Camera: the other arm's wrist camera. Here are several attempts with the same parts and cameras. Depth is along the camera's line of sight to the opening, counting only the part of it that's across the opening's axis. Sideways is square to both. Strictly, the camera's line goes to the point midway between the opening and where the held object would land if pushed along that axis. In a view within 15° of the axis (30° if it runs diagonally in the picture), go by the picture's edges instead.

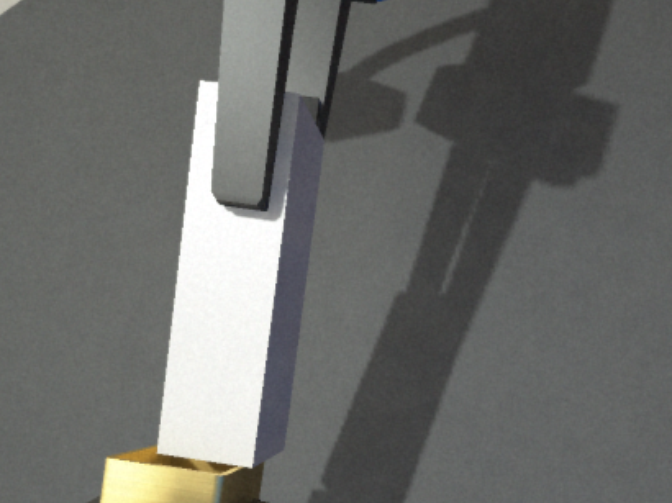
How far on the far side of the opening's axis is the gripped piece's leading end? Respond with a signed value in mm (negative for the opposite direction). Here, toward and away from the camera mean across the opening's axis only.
6

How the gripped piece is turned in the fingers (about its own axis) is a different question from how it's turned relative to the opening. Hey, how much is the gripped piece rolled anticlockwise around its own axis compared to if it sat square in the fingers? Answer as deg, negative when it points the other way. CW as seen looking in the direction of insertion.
0

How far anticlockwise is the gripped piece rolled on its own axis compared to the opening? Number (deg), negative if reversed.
0
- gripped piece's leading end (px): [226, 451]
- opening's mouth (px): [193, 456]

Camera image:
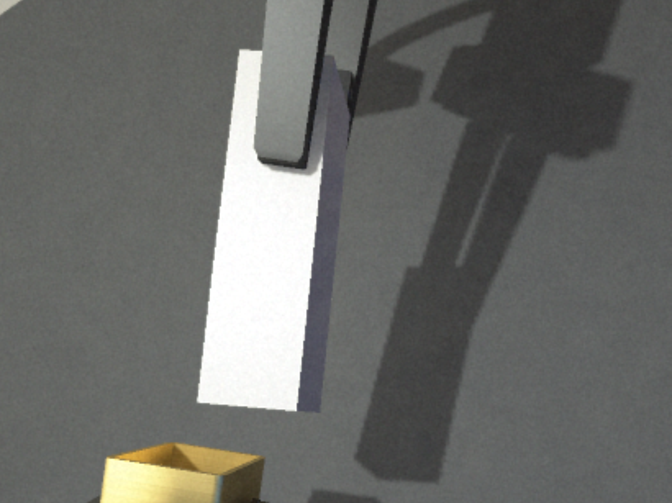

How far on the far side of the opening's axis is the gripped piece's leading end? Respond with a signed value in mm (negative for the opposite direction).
1

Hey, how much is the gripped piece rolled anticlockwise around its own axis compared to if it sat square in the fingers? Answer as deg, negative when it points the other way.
0

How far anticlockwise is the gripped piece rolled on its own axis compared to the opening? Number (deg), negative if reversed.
0
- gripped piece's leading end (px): [264, 408]
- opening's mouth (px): [193, 456]

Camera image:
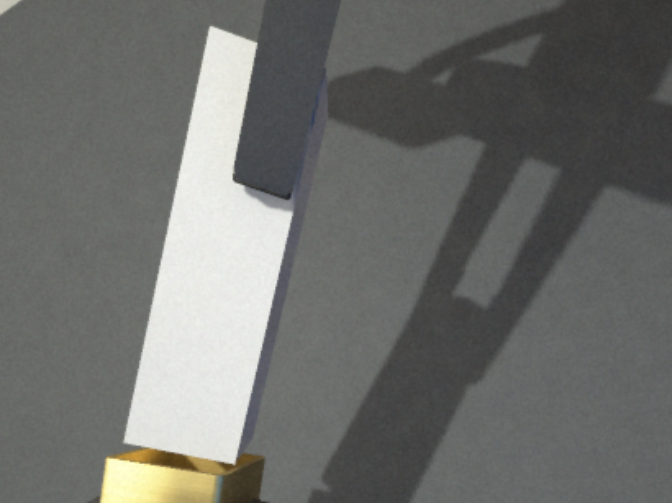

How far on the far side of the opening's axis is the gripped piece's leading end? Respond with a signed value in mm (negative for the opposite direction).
0

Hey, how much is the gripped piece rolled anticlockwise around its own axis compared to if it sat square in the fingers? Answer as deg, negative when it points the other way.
-10

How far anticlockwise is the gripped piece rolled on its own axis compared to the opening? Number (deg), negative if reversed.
13
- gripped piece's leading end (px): [195, 440]
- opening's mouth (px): [193, 456]
